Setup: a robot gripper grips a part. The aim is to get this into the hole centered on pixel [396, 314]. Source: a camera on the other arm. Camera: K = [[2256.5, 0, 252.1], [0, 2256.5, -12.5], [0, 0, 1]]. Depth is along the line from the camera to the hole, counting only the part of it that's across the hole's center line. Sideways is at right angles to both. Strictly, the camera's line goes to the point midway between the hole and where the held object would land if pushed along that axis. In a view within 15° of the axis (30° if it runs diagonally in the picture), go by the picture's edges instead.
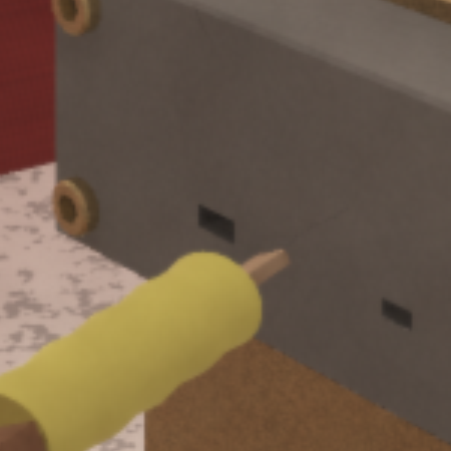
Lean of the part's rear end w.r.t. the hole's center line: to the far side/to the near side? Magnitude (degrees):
Near side, 8°
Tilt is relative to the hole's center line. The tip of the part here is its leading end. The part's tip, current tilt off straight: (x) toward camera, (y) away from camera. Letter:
y
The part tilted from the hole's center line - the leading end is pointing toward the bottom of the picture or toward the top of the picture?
Up
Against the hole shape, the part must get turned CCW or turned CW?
CW
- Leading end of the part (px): (274, 258)
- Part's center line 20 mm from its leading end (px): (146, 345)
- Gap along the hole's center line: 13.8 mm
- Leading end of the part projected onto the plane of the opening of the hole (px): (375, 220)
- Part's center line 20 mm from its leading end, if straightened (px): (112, 319)
